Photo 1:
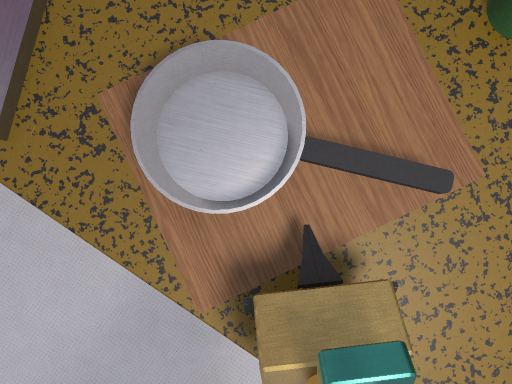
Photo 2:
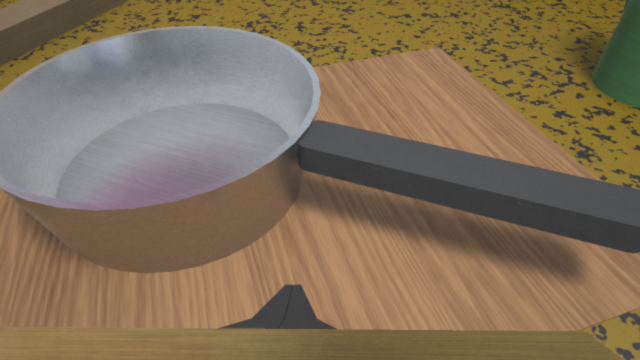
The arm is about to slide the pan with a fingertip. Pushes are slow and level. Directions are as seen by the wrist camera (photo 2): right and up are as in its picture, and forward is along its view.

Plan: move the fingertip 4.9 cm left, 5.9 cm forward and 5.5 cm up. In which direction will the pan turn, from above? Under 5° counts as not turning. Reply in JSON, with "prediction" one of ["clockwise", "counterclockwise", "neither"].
{"prediction": "neither"}
